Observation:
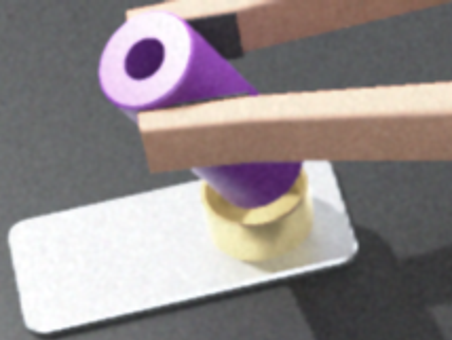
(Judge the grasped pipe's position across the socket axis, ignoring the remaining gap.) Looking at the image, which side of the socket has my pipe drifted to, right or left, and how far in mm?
Right, 2.6 mm
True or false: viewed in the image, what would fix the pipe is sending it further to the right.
False
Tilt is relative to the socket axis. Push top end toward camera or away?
away
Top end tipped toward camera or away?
toward
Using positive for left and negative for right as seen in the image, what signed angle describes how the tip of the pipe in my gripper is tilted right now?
-23°
